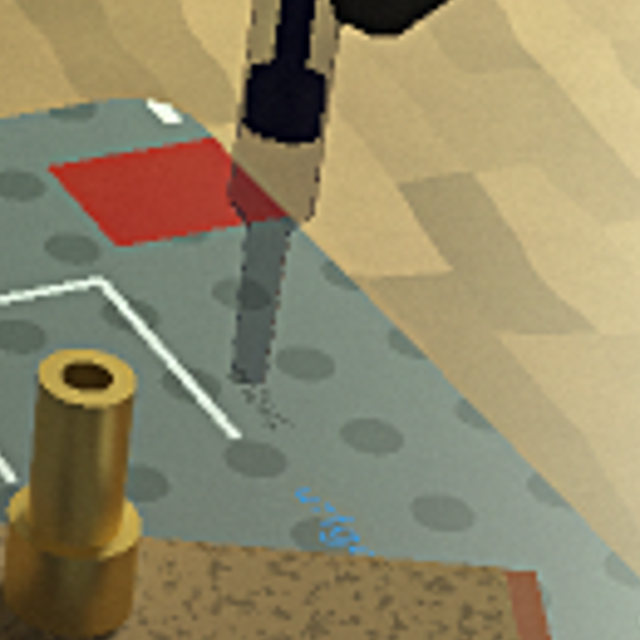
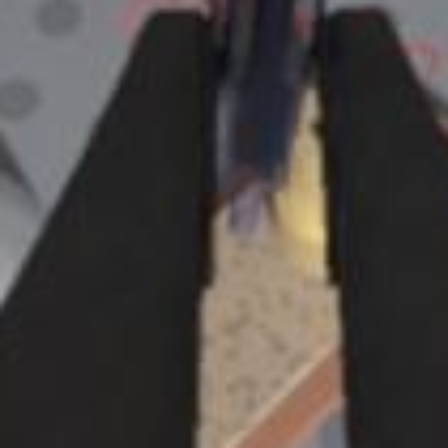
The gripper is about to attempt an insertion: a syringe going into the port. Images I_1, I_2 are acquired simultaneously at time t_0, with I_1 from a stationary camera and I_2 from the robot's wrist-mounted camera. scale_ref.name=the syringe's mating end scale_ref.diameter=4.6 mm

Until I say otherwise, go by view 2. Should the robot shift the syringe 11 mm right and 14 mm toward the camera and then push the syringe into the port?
No. That move goes the wrong way. Tilt the syringe's tail end 4° left and 7° away from the camera, pivoting on its bottom. Move the syringe 11 mm right and 14 mm away from the camera. Then push it straight in.
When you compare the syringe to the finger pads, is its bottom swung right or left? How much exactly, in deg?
4° left
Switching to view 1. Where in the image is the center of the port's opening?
[87, 377]
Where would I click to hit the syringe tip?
[248, 376]
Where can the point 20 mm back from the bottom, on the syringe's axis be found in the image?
[270, 211]
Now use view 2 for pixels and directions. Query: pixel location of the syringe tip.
[244, 222]
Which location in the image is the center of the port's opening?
[331, 124]
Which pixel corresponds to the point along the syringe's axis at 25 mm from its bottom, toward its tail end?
[254, 147]
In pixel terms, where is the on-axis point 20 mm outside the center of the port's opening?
[335, 41]
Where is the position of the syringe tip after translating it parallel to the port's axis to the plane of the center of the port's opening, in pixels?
[244, 224]
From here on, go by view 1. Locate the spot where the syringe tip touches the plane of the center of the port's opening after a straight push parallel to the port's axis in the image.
[248, 379]
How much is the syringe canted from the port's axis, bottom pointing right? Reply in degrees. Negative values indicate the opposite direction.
-1
